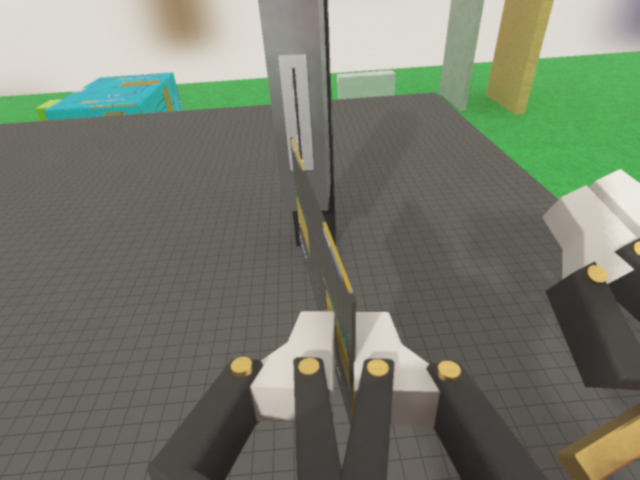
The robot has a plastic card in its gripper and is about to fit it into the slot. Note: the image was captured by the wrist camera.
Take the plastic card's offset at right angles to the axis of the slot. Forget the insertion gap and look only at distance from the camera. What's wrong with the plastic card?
Too far from the camera.

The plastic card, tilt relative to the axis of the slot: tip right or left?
left

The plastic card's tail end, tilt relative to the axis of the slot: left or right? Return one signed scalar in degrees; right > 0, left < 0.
15
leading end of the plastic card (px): (297, 198)
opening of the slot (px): (297, 117)
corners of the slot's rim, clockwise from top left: (291, 70), (294, 70), (302, 159), (299, 159)
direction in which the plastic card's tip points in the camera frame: [-0.21, -0.59, 0.78]
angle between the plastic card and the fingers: 18°
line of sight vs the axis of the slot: 20°
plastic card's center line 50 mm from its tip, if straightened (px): (279, 279)
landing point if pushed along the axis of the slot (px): (313, 125)
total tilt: 15°
